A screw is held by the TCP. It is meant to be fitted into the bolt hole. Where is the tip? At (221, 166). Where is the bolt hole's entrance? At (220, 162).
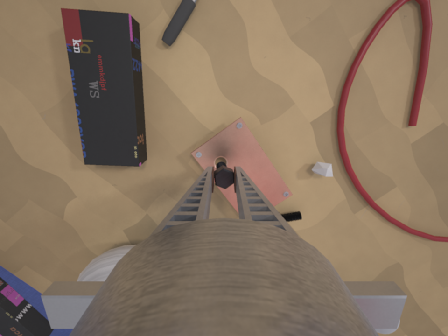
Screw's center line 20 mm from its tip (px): (223, 174)
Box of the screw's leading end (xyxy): [216, 161, 226, 171]
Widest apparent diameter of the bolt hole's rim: 12 px
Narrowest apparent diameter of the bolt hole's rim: 11 px
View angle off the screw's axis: 20°
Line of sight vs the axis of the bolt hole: 17°
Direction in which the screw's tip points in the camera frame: [-0.10, -0.33, 0.94]
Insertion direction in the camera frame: [-0.04, -0.31, 0.95]

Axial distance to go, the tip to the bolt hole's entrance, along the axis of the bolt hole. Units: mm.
Can't tell exactly from this far: probably 0 to 22 mm. A closer look would settle it.
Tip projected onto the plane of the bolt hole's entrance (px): (220, 163)

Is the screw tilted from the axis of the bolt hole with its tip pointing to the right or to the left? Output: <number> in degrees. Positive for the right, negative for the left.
-3

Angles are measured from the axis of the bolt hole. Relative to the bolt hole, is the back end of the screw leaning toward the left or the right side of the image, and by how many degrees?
Toward the right side, 3 degrees

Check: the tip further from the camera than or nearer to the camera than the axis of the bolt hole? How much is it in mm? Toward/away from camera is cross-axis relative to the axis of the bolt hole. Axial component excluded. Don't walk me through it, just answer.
0.3 mm further
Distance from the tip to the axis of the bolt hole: 0.3 mm
